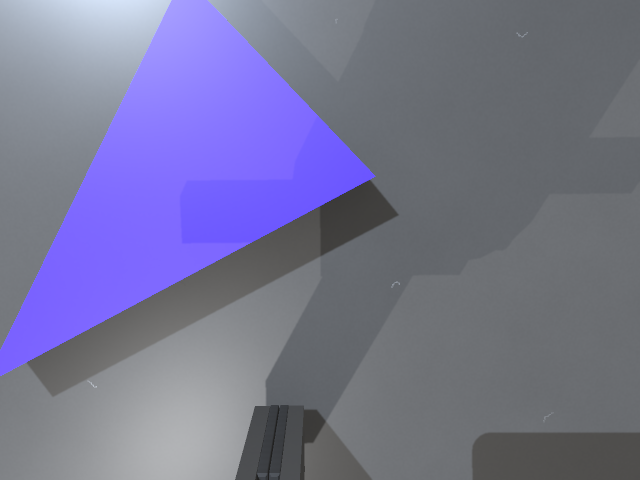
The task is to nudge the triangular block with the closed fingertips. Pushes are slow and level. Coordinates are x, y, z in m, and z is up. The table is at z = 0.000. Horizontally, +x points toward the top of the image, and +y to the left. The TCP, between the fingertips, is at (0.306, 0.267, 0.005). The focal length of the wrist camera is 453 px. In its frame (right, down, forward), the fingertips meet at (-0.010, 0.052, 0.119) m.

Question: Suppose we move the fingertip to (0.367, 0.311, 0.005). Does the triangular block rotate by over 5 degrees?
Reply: Yes.
